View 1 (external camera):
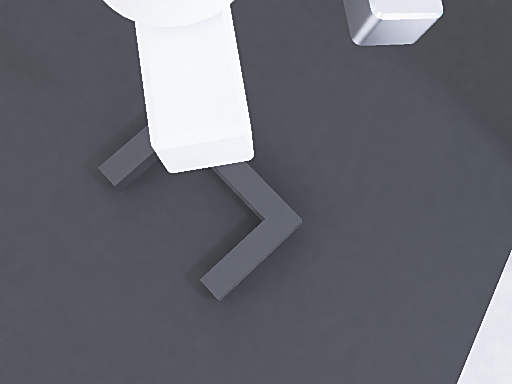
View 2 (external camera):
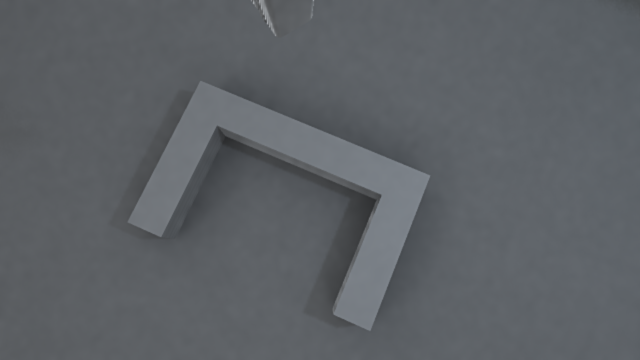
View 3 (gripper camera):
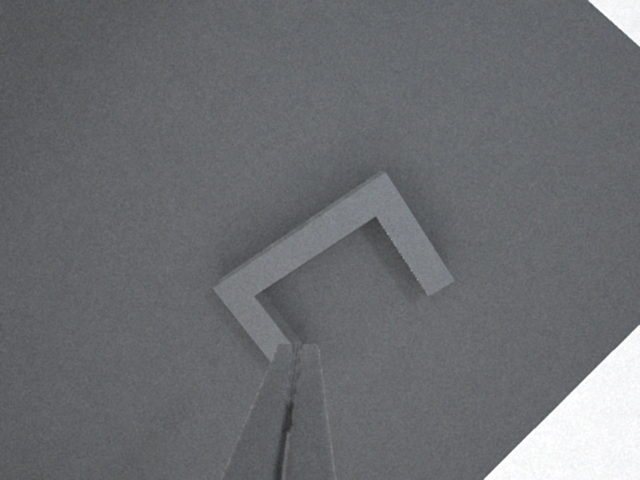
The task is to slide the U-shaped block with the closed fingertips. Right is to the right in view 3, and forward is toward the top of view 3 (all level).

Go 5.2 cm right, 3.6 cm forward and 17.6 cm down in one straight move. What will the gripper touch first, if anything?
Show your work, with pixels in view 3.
Path of the gripper's tip: (298, 354) to (378, 198)
Height above the table: 17.1 cm to -0.5 cm
After 15.7 cm, a finger hits the U-shaped block at (370, 217).
Answer: The U-shaped block
